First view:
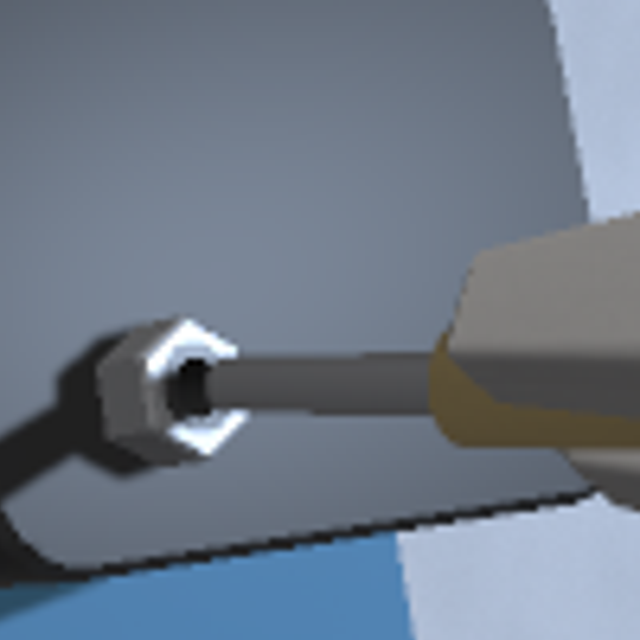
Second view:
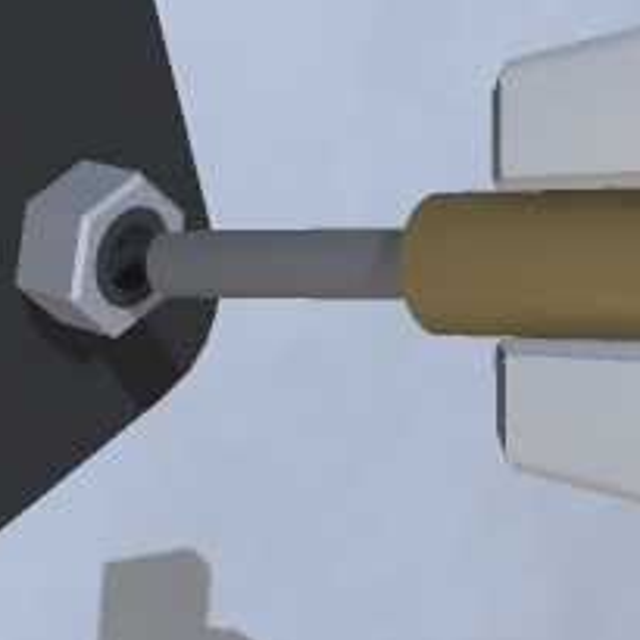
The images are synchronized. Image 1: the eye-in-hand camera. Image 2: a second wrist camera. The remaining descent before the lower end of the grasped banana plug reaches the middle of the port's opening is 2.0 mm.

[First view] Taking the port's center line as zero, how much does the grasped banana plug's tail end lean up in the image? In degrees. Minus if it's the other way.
-9
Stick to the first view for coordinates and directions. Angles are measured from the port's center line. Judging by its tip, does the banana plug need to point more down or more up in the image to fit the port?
down
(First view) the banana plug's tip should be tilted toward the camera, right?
no
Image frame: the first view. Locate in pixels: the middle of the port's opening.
[197, 387]
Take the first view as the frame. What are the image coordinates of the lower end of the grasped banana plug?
[218, 384]
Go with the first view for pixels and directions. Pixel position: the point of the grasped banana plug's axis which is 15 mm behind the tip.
[419, 384]
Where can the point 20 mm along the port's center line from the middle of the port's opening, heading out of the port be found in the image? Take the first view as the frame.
[430, 343]
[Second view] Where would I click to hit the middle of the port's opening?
[132, 257]
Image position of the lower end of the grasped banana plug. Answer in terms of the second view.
[159, 264]
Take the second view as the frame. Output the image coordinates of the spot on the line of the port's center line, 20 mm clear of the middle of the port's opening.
[424, 333]
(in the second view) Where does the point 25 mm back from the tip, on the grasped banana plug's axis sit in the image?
[569, 264]
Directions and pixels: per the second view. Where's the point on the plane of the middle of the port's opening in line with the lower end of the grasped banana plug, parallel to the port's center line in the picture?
[133, 257]
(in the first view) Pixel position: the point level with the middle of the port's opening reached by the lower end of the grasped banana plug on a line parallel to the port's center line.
[197, 388]
